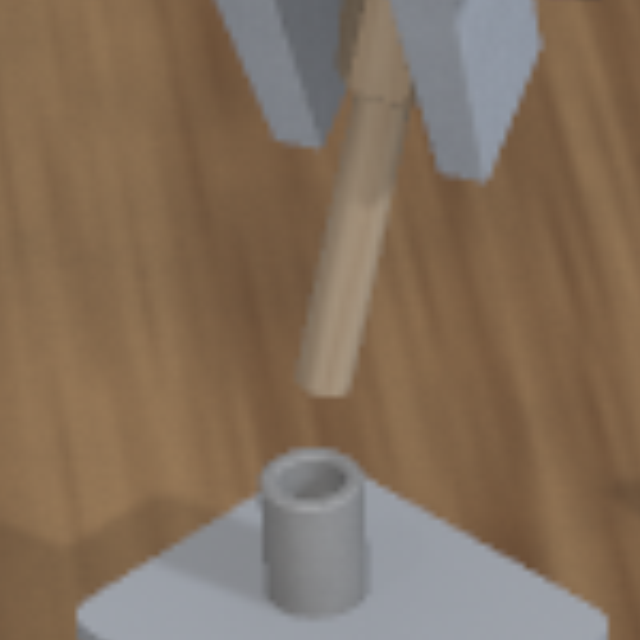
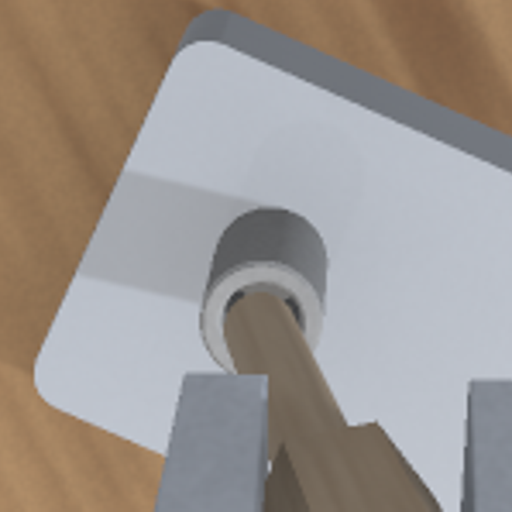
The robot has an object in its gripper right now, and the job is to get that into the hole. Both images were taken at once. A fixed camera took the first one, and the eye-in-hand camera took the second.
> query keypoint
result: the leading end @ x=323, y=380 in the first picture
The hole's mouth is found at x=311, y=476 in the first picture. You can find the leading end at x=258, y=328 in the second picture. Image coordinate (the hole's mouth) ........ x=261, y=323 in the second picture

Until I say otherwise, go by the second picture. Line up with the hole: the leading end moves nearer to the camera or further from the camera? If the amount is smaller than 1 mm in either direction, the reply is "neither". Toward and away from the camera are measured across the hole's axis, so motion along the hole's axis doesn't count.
Further

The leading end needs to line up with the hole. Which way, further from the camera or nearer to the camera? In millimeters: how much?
Further, 3.5 mm

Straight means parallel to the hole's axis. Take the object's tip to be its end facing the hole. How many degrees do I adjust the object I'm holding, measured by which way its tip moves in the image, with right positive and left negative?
10°

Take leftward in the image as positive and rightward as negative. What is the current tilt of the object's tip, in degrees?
10°

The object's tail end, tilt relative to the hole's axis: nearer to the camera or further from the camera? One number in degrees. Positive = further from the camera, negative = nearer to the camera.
-6

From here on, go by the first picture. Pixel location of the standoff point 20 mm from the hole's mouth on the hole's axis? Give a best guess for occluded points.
x=302, y=318

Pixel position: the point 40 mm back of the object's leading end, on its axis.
x=392, y=54

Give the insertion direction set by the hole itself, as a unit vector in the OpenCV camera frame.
[-0.02, 0.78, 0.63]

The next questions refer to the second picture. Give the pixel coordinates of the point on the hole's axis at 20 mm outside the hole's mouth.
x=244, y=425

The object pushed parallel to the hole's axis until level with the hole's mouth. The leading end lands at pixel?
x=266, y=283

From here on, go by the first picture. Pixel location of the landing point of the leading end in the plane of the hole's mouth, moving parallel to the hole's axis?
x=327, y=458

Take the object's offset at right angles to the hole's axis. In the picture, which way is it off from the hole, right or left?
right
